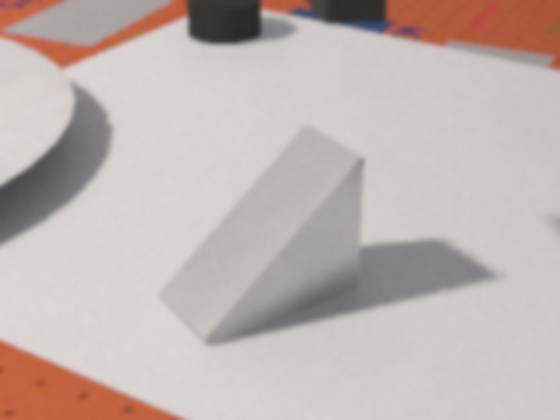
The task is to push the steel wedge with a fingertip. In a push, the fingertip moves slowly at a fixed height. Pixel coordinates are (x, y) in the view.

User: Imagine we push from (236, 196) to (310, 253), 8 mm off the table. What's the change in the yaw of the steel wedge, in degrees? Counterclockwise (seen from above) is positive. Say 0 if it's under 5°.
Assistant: -38
